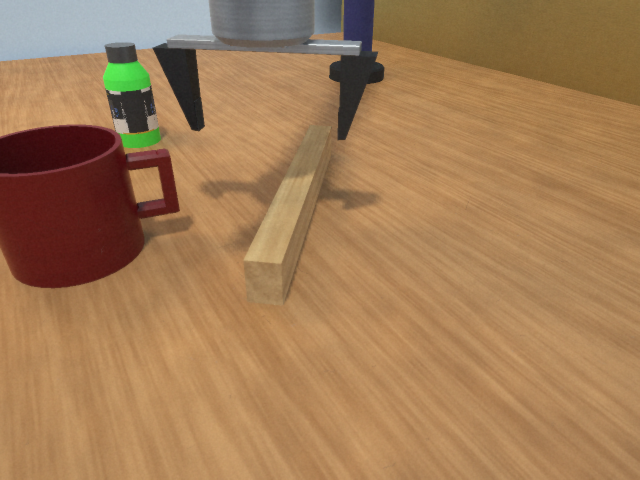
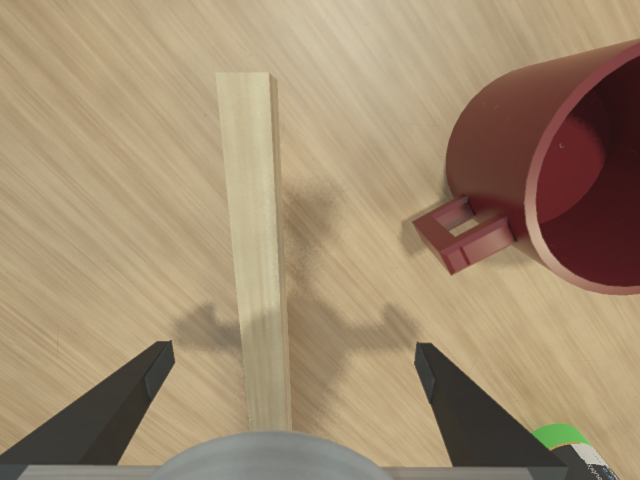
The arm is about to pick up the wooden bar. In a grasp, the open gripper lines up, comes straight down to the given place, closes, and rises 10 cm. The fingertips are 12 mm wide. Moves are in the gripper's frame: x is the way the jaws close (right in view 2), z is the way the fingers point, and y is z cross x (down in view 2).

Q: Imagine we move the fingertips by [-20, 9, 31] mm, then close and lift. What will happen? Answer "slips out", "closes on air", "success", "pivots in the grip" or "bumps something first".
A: closes on air

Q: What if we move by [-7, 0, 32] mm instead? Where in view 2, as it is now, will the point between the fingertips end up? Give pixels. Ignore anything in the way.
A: [284, 311]

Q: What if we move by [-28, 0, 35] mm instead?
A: [245, 308]

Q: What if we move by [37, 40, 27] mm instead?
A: [368, 382]
